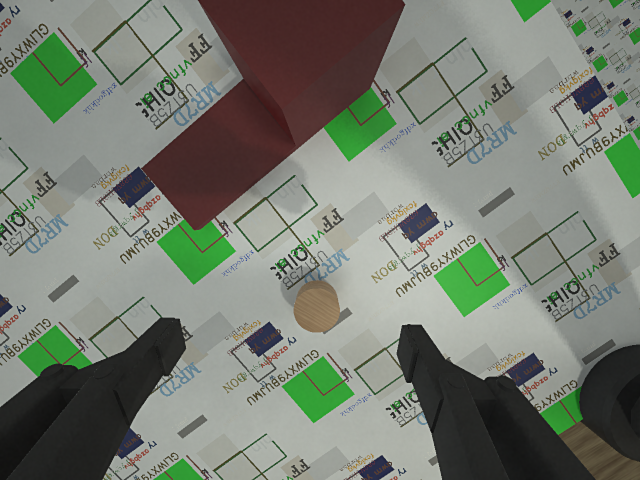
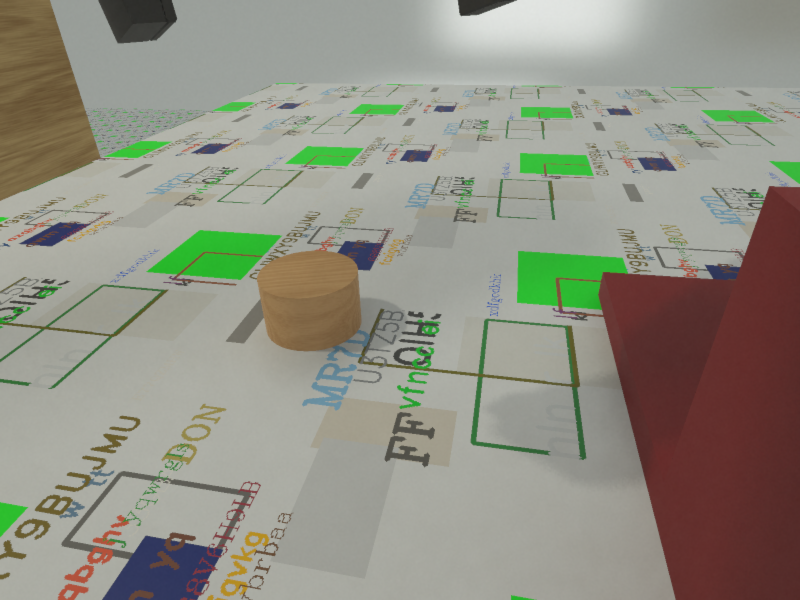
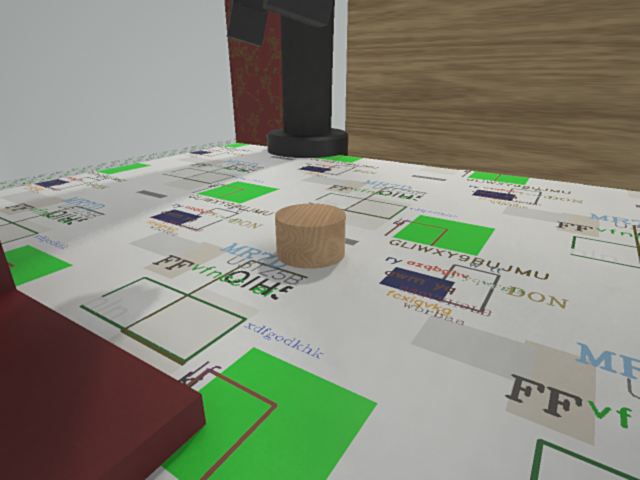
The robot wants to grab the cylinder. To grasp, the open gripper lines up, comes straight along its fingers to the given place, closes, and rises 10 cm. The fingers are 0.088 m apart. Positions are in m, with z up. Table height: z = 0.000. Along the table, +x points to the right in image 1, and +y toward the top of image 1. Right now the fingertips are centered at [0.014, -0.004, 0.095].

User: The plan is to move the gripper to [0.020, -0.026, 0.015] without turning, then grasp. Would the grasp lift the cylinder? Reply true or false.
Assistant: true
